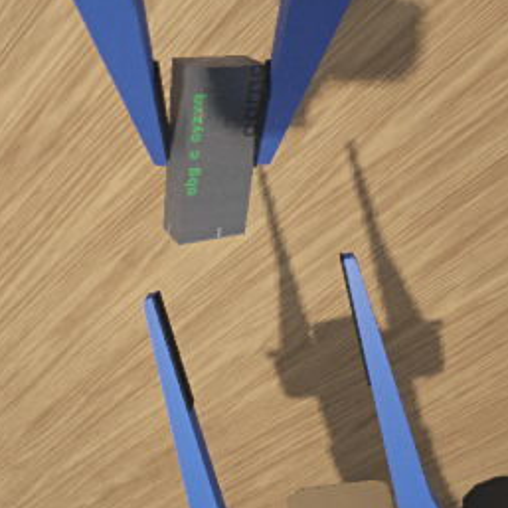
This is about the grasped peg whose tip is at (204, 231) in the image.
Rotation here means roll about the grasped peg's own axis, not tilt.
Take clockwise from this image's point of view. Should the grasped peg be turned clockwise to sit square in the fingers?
yes

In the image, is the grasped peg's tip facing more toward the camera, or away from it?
away

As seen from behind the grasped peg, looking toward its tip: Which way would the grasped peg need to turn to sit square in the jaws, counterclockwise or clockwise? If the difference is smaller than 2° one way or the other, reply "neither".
clockwise
